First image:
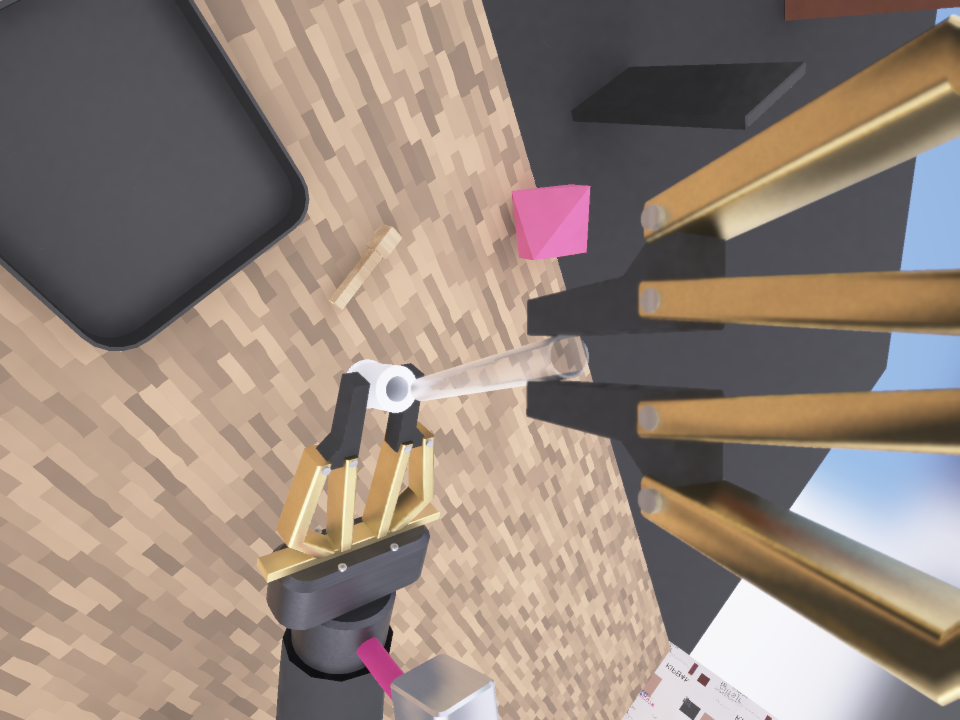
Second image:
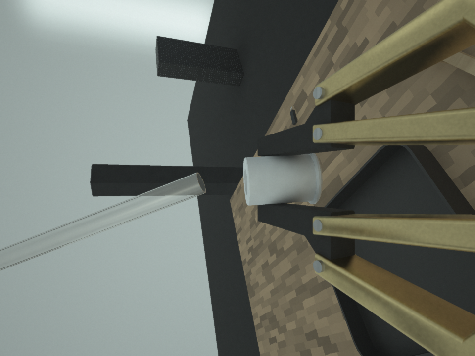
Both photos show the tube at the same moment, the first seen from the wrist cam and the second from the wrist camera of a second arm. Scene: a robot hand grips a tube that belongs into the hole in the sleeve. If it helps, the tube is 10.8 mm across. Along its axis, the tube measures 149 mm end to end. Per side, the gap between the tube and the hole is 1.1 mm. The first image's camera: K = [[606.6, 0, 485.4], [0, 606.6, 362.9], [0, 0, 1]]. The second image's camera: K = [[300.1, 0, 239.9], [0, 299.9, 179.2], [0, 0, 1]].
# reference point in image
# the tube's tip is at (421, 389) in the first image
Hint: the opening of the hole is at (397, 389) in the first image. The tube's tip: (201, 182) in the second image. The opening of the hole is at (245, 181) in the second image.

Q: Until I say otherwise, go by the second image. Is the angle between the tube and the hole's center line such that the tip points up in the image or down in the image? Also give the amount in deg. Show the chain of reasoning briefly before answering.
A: Tip at (201, 182)
50 mm back along its center line: (109, 217)
If it were straight, that would be at (94, 189)
The difference has a component of 30.5 px down in the image
At about 2.06 px/mm, that's 30.5 / 2.06 = 14.8 mm
Its back end leans asin(14.8 / 50) = 17° that way, so its tip points up in the image
Final answer: Up, 17°
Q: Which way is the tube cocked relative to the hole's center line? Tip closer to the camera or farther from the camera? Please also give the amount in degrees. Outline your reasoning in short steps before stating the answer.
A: If it were straight, the tube would be seen about 93° from end-on
It's seen about 103° from end-on
Its back end leans 103 - 93 = 10° farther from the camera, so its tip points closer to the camera
Final answer: Closer, 10°
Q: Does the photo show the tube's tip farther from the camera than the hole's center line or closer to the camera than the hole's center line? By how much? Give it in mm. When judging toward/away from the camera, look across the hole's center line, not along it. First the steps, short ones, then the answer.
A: The second image: tip at (201, 182), hole at (245, 181)
The first image: tip at (421, 389), hole at (397, 389)
Let g be the gap along the axis, d the offset away from the second image's camera, and s the offset downward in the second image
s ≈ -0.7 mm
In the second image it looks 21.6 mm out along the axis: 0.99 g + 0.1 d = 21.6
In the first image it looks -1.6 mm across the axis (down is positive): -0.95 d + 0.3 s = -1.6
Solving: g = 21.7 mm, d = 1.5 mm
Final answer: Farther, 1.5 mm
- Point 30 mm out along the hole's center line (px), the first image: (430, 394)
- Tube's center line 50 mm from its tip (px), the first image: (451, 382)
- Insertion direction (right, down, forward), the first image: [-0.62, -0.05, 0.79]
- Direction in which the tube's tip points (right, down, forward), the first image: [-0.33, 0.09, 0.94]
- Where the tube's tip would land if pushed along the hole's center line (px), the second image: (245, 180)
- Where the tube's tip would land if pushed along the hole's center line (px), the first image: (398, 385)
